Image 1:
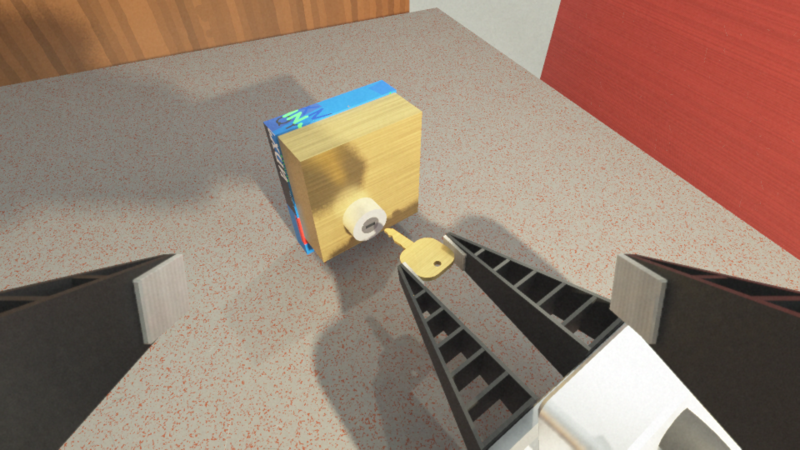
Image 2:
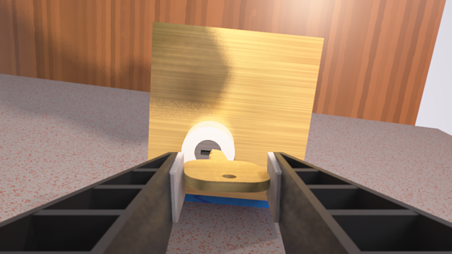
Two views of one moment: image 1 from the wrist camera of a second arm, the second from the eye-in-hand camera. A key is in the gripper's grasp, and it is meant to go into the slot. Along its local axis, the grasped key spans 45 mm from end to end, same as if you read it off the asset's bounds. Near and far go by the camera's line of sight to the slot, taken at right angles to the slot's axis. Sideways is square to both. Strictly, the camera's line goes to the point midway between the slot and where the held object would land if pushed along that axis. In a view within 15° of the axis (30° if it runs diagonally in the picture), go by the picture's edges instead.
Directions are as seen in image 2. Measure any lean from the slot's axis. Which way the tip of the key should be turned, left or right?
It should be turned to the right.

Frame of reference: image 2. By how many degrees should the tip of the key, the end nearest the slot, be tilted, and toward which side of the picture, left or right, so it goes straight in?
7° to the right

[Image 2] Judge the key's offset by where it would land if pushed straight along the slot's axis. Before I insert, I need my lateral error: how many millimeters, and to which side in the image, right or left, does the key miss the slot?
2 mm, right

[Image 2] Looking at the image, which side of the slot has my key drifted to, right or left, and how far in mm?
Right, 2 mm

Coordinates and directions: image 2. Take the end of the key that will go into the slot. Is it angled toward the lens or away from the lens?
Away from the lens

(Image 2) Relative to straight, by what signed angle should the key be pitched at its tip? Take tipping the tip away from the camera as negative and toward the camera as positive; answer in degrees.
+8°

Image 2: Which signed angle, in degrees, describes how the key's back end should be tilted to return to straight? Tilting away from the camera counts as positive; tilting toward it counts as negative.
+8°

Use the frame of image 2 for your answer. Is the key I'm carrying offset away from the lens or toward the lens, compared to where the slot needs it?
It's offset toward the lens.

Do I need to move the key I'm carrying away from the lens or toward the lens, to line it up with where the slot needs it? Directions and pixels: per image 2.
I need to move it away from the lens.
